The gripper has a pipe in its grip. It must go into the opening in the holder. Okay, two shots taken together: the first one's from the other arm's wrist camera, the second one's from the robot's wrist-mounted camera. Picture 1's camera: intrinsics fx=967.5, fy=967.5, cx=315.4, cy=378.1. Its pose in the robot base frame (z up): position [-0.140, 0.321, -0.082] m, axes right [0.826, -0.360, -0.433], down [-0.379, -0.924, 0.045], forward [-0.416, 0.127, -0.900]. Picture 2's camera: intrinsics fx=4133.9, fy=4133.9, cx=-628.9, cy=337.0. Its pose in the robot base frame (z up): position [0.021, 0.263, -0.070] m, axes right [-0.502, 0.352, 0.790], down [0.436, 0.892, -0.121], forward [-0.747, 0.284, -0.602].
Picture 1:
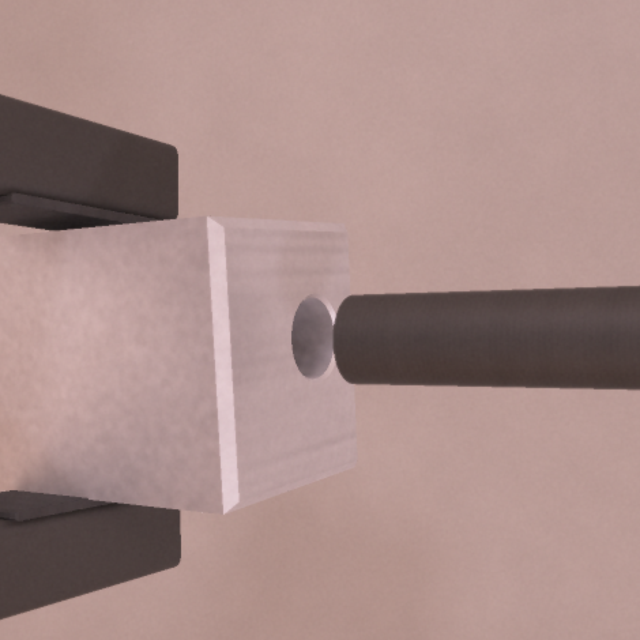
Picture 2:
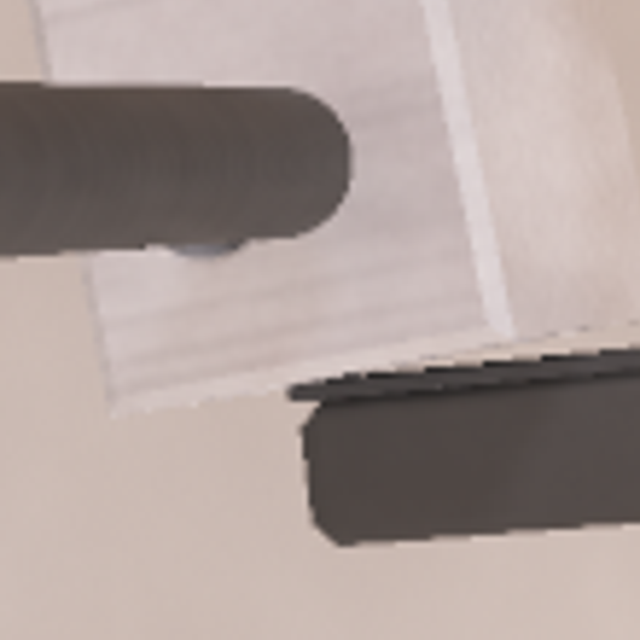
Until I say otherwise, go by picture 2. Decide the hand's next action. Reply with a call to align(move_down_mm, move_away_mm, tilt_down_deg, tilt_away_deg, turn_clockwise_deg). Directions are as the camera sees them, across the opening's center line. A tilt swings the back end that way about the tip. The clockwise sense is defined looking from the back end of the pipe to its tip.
align(1.0, 7.4, 0, -3, 0)
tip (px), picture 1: (354, 339)
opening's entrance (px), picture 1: (316, 338)
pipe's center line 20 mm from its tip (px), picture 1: (575, 338)
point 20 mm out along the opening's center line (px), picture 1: (502, 336)
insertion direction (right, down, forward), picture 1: [-0.84, -0.01, 0.54]
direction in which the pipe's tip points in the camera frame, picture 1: [-0.87, -0.01, 0.50]
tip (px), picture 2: (279, 163)
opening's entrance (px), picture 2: (199, 184)
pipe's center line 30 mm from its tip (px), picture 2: (53, 168)
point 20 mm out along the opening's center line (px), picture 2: (73, 188)
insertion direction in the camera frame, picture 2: [0.50, -0.04, 0.87]
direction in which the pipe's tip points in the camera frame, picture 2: [0.54, -0.04, 0.84]
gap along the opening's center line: 8.9 mm
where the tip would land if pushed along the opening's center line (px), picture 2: (328, 162)
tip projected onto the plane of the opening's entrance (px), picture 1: (274, 340)
